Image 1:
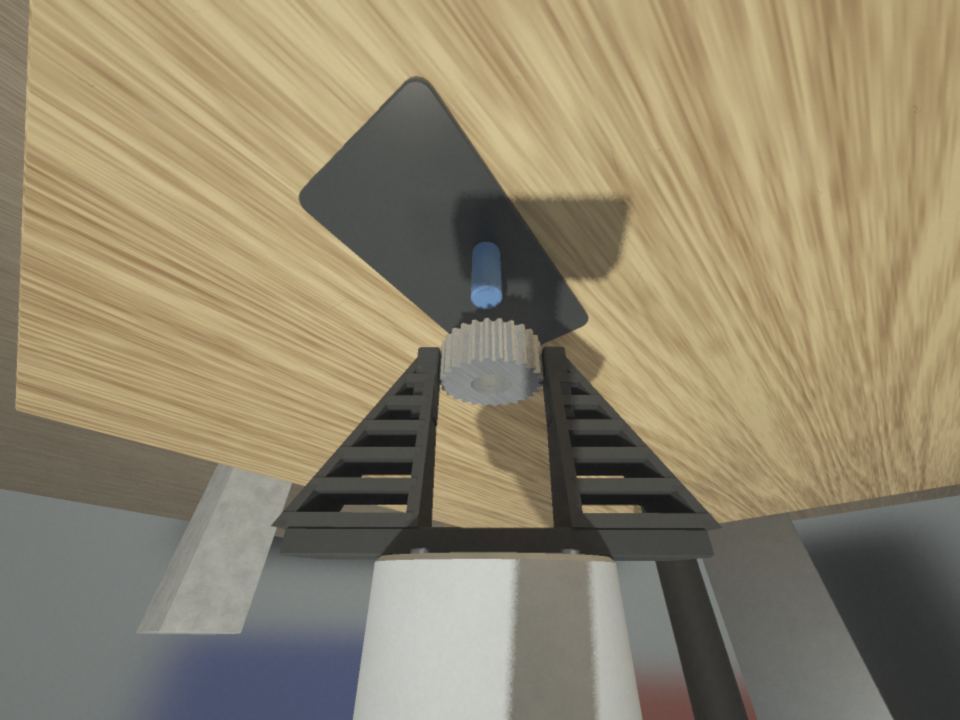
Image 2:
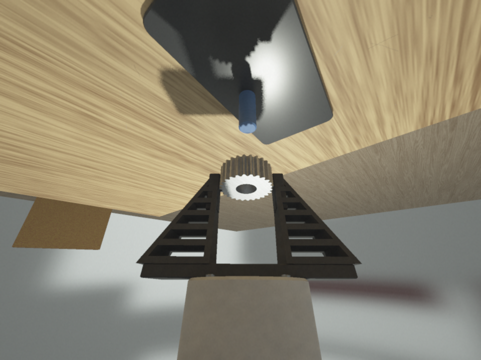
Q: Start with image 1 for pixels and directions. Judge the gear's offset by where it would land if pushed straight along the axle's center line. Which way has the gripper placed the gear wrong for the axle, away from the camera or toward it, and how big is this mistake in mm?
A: Toward the camera, 5.1 mm.
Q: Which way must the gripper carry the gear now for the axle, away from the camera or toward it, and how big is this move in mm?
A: Away from the camera, 5.1 mm.
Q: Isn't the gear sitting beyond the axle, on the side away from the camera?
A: No
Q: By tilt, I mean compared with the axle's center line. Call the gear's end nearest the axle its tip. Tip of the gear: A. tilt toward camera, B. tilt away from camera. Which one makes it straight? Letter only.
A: B
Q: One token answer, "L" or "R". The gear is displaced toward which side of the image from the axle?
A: R
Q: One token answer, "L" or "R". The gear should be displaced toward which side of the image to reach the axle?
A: L
